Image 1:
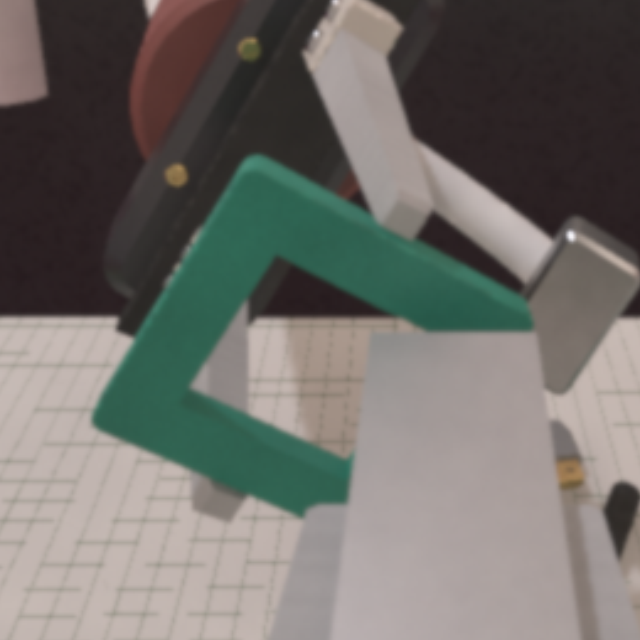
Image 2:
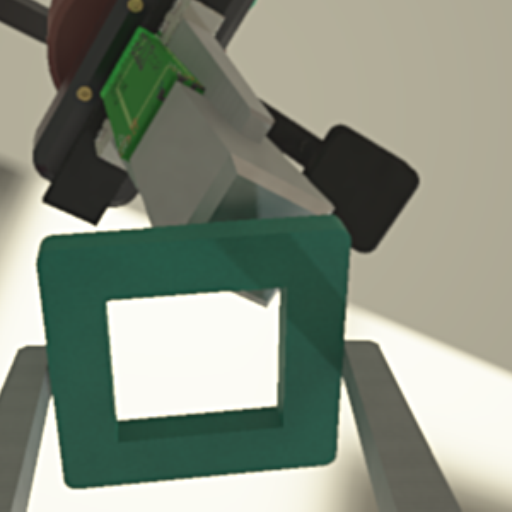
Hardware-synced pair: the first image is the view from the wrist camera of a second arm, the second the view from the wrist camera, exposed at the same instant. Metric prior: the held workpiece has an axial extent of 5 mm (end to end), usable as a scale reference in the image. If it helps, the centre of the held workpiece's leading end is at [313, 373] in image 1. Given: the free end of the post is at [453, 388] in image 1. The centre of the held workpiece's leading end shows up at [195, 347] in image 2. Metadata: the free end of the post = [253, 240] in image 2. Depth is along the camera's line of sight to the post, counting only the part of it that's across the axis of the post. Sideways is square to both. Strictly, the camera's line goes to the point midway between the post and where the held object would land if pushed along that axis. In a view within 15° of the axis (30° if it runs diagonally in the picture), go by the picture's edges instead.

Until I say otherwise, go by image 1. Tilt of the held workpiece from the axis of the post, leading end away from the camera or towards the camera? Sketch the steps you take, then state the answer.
Leading end at [313, 373]
10 mm back along its center line: [316, 334]
If it were straight, that would be at [322, 330]
The difference has a component of 4.0 px away from the camera
At about 5.6 px/mm, that's 4.0 / 5.6 = 0.7 mm
Its back end leans asin(0.7 / 10) = 4° that way, so its leading end points towards the camera
Answer: Towards
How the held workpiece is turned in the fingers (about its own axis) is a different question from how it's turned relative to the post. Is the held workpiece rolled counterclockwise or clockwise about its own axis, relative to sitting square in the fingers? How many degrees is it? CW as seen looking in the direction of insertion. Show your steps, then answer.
Across its leading end, its midline runs from [161, 300] to [450, 439]
Square in the fingers, that would run from [161, 301] to [451, 439]
So it's rolled about 0°
Answer: 0°
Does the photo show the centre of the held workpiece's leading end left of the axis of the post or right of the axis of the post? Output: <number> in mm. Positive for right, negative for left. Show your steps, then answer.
Leading end at [313, 373], post at [453, 388]
Gap along the axis ≈ 3.4 mm
Pushed straight on, it lands at [310, 389]
Its miss has a component of 142.3 px left
Scale that way ≈ 7.46 px/mm
Offset = 142.3 / 7.46 = 19.1 mm
Answer: -19.1
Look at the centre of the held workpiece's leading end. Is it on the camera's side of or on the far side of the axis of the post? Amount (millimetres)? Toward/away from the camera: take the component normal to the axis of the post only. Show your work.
Image 1: leading end at [313, 373], post at [453, 388]
Image 2: leading end at [195, 347], post at [253, 240]
Let g be the gap along the axis, d the offset away from image 1's camera, and s the offset to the right in image 1
s ≈ -19.1 mm
In image 1 it looks 2.1 mm out along the axis: 0.63 g - 0.77 d - 0.09 s = 2.1
In image 2 it looks -16.9 mm across the axis (right is positive): -0.57 d + 0.82 s = -16.9
Solving: g = 3.3 mm, d = 2.2 mm
Answer: 2.2 mm to the far side
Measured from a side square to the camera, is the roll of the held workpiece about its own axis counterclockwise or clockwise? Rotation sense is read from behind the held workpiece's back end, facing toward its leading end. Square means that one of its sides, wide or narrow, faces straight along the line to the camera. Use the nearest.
Counterclockwise
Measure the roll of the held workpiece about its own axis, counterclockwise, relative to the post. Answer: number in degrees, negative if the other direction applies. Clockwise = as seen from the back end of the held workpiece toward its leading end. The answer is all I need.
+34
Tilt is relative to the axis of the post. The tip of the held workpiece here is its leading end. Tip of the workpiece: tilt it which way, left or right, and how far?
5° to the left
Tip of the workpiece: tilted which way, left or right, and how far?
5° to the right
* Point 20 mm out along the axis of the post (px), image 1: [452, 304]
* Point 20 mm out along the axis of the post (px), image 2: [297, 312]
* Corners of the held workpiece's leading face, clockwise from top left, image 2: [37, 233], [341, 212], [328, 442], [66, 467]
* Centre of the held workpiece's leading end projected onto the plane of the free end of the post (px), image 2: [191, 334]
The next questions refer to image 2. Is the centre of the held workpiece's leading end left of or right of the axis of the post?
Left
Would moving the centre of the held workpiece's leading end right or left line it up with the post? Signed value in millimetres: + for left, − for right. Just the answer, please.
-15.6
